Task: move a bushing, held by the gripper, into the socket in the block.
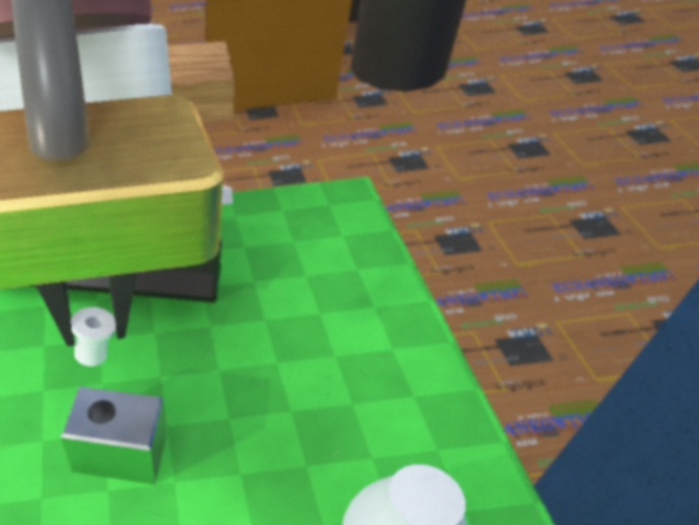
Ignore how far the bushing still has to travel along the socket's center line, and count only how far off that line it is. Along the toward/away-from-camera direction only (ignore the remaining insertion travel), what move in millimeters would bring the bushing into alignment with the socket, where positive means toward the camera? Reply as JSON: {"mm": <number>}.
{"mm": 2.5}

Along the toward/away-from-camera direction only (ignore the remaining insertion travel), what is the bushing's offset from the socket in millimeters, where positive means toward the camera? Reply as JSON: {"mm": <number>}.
{"mm": -2.5}

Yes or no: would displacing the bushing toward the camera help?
Yes

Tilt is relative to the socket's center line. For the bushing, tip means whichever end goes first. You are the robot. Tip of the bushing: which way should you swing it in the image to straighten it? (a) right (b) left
a

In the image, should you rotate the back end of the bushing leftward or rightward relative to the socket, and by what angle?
Leftward, 12°

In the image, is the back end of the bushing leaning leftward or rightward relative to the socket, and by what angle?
Rightward, 12°
